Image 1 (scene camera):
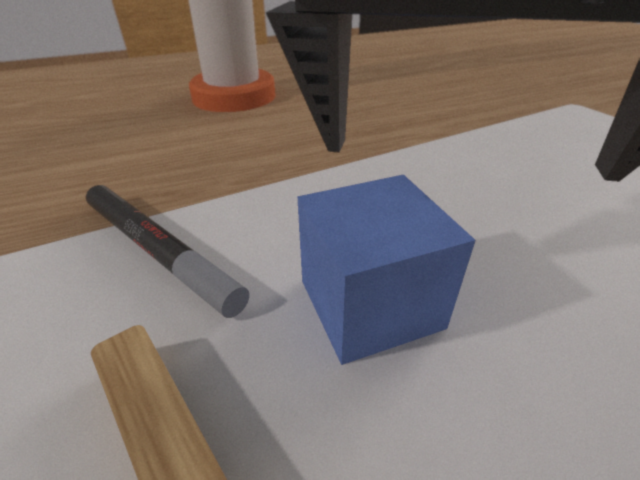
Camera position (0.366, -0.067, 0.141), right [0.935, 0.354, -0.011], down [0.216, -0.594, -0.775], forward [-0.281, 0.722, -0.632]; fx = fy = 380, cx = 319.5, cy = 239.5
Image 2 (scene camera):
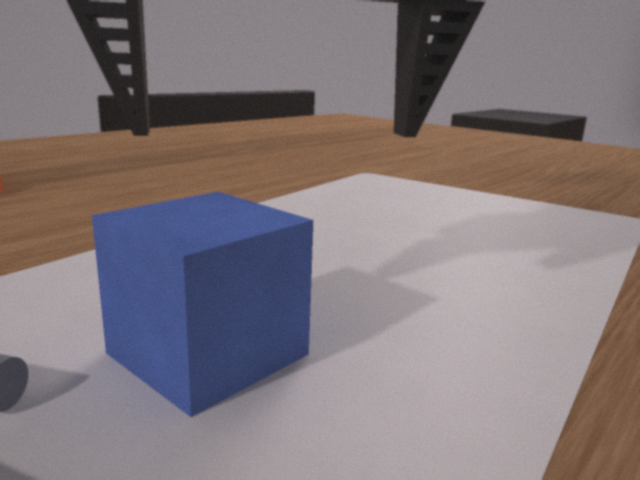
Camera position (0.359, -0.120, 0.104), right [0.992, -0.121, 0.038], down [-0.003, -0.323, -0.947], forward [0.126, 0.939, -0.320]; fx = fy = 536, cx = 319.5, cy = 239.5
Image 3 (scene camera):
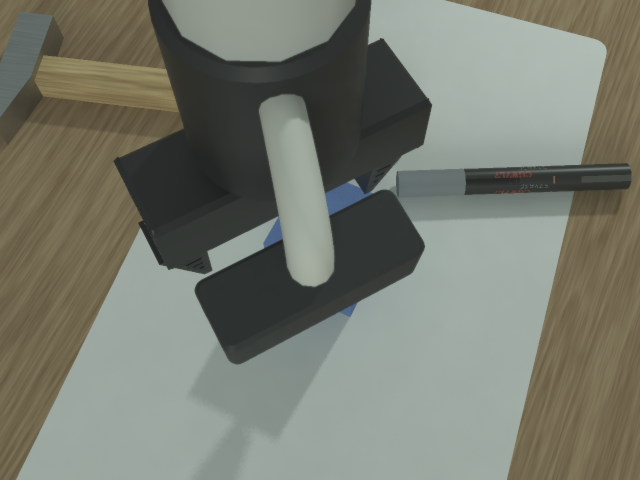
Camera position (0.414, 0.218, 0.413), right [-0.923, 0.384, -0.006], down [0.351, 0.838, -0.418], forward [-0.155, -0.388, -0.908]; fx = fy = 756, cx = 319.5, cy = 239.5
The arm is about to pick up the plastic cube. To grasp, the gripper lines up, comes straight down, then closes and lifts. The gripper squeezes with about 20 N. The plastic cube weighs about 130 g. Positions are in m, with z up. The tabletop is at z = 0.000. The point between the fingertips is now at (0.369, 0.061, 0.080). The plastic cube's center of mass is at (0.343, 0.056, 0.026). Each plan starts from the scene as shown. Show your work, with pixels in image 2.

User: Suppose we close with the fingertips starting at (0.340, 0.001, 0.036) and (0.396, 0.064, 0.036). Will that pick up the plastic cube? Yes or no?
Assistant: Open fingertips: (174, 344) and (351, 255)
Their height above the table: 0.036 m
Way in: clear.
The fingers overlap it by 0.015 m from their tips.
They meet a corner or a slope.
That's too steep for friction to hold.
Answer: No

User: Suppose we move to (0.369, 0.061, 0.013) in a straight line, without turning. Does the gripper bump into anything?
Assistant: Path of the gripper's tip: (280, 134) to (278, 315)
Height above the table: 0.080 m to 0.013 m
After 0.028 m, a finger hits the plastic cube at (140, 223).
Answer: Yes.

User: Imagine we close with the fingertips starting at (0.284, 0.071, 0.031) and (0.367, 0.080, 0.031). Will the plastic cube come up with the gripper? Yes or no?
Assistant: Open fingertips: (41, 262) and (272, 252)
Their height above the table: 0.031 m
Way in: clear.
The fingers overlap it by 0.021 m from their tips.
They meet a corner or a slope.
That's too steep for friction to hold.
Answer: No

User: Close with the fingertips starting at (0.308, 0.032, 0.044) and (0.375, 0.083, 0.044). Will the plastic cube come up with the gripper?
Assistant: Open fingertips: (74, 268) and (291, 219)
Their height above the table: 0.044 m
Way in: clear.
The fingers overlap it by 0.008 m from their tips.
Width at the pads: 0.052 m
Once gripped, the pads press on it head-on.
Weight: about 130 g
Center of mass: (206, 288), 0.002 m horizontally from the middle of where it's gripped
The pads can hold that.
Answer: Yes

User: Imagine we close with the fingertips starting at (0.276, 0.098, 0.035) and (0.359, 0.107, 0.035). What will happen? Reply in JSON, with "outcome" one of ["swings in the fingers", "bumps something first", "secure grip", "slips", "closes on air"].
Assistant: Open fingertips: (42, 228) and (251, 222)
Their height above the table: 0.035 m
Way in: clear.
Between the pads: nothing. They close 0.007 m to the side of it.
Answer: {"outcome": "closes on air"}
